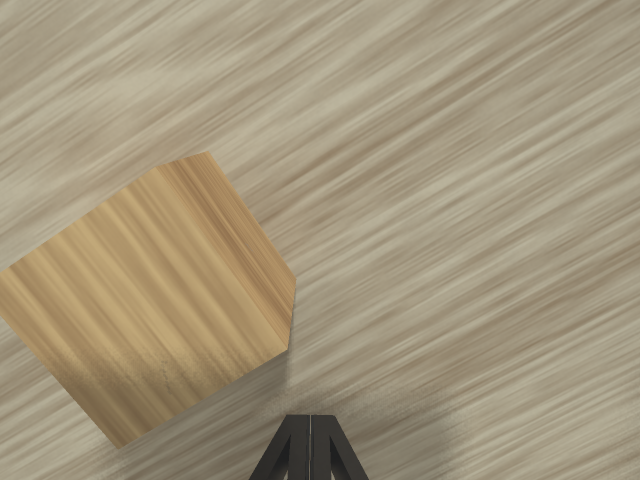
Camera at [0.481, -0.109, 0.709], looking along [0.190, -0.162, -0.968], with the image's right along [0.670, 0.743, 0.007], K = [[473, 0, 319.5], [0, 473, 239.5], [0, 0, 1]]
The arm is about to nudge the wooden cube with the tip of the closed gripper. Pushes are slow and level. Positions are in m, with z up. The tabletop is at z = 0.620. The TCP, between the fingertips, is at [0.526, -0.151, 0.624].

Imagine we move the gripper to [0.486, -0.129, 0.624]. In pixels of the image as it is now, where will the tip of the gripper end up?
[249, 217]

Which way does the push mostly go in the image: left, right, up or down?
up

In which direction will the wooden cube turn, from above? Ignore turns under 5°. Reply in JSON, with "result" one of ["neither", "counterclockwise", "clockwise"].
{"result": "counterclockwise"}
